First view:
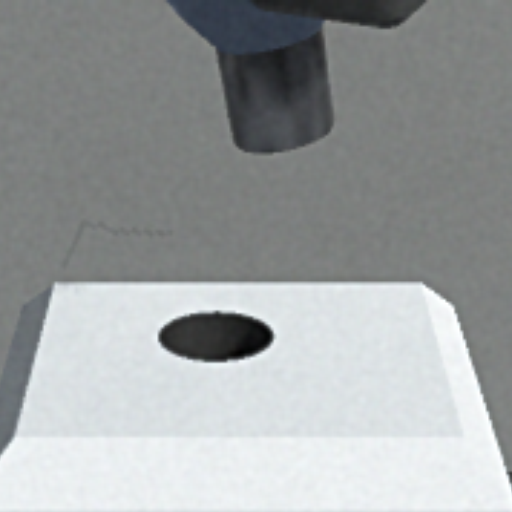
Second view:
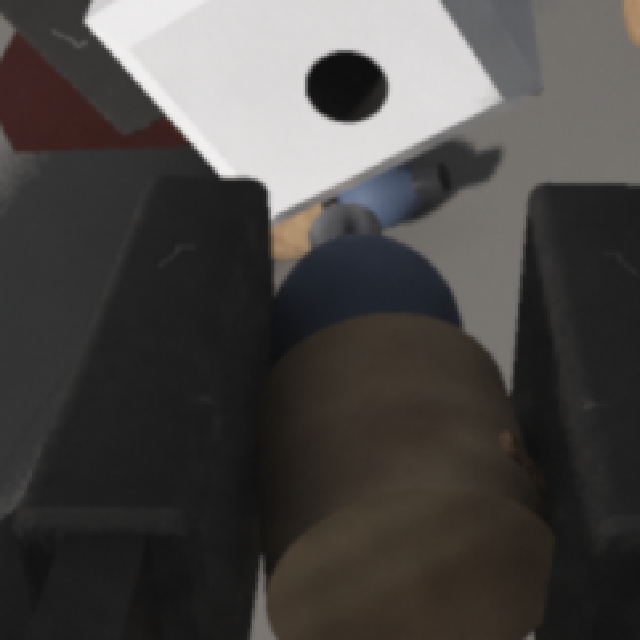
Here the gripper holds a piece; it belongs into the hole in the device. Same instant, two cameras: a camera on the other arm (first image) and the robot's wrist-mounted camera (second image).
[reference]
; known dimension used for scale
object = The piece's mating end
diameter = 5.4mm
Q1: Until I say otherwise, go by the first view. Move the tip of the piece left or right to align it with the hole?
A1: Left

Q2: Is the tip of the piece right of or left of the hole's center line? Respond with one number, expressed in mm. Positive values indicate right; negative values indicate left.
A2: 3.5

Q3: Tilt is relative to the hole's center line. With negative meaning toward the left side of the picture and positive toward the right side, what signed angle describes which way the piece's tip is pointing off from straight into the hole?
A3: +11°

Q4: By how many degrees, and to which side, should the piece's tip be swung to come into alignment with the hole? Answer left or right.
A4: 11 degrees, left

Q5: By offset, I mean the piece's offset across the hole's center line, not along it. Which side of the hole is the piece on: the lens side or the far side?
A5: the far side

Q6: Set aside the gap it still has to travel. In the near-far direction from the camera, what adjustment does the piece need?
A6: Move it nearer the camera.
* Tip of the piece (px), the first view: (283, 133)
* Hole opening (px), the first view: (216, 335)
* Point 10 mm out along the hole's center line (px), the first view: (214, 139)
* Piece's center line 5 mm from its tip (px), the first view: (267, 30)
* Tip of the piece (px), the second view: (345, 233)
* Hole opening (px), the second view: (346, 87)
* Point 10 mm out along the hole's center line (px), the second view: (341, 169)
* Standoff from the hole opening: 8.5 mm
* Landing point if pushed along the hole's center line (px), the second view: (349, 163)
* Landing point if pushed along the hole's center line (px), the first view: (279, 291)
